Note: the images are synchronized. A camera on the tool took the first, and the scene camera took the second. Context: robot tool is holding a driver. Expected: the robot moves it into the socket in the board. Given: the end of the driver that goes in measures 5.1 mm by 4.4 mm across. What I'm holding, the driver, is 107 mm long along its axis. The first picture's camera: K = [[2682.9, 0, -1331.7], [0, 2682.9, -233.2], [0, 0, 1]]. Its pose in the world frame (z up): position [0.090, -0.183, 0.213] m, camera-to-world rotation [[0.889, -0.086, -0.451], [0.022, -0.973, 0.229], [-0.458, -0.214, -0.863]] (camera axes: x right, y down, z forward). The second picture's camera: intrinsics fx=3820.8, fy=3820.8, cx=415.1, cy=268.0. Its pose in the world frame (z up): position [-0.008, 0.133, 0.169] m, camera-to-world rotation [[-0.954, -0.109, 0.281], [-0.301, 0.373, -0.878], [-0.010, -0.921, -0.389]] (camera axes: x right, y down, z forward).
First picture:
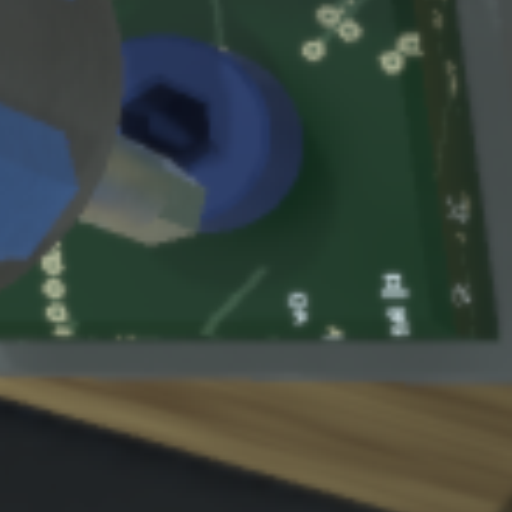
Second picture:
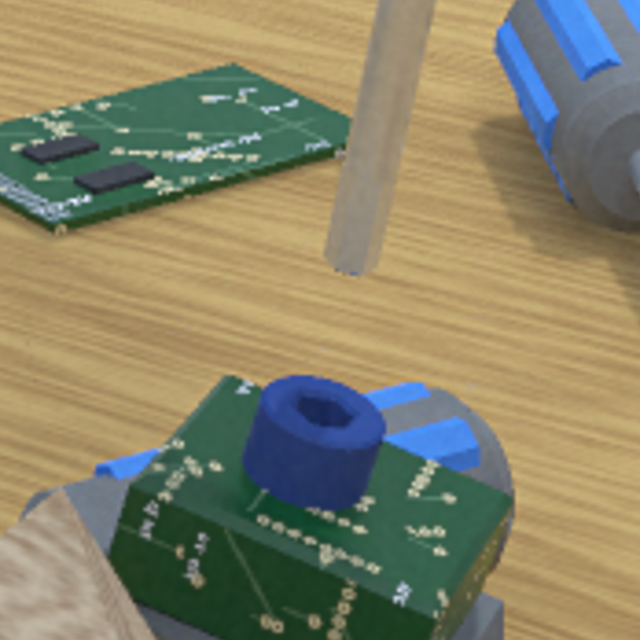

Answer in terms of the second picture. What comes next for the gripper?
Tilt the driver's back end 5° right, pivoting on its tip. Turn it 15° counterclockwise, as seen from its back end. Move the driver 2 mm right and 6 mm to the near side. Then slide it straight in.
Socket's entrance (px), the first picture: [161, 129]
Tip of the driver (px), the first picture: [160, 202]
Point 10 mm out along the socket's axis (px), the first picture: [106, 114]
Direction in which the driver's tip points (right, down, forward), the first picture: [0.64, 0.22, 0.73]
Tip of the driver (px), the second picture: [349, 264]
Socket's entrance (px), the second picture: [325, 408]
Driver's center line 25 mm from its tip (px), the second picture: [403, 19]
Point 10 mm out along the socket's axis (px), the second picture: [355, 316]
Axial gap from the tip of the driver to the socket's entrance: 12 mm
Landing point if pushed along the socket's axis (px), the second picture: [314, 372]
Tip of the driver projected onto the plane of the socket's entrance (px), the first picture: [224, 215]
